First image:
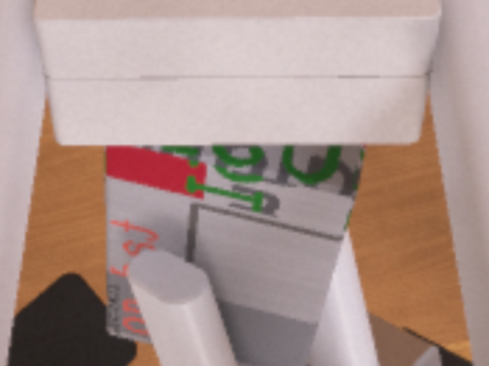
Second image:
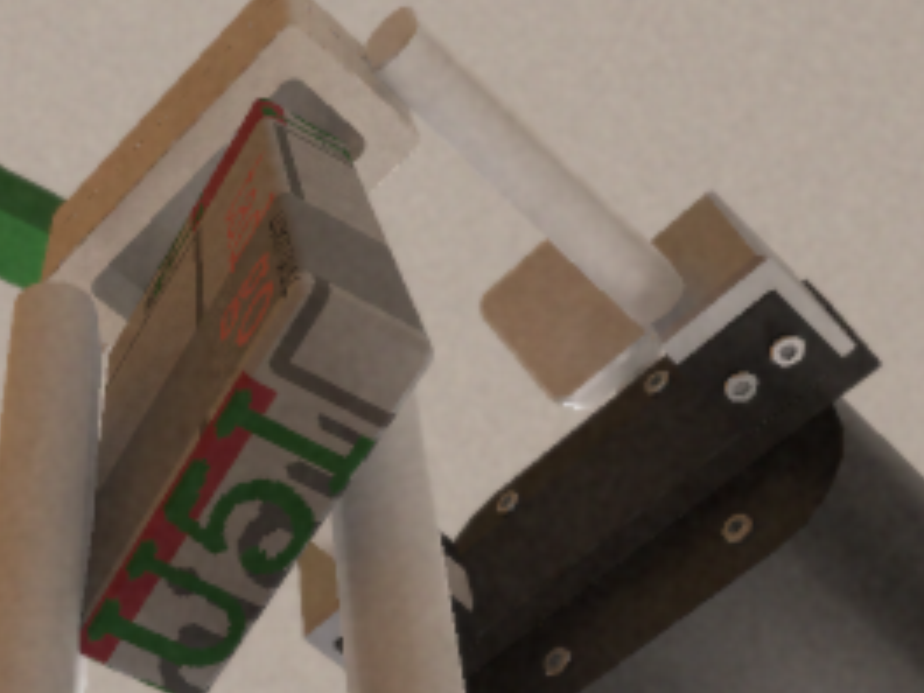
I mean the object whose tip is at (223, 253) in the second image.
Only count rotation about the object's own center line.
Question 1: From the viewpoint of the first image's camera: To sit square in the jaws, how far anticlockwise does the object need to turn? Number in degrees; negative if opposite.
-30
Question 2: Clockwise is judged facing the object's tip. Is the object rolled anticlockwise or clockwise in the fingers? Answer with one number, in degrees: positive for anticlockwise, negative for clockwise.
30
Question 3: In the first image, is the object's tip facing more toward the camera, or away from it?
Toward
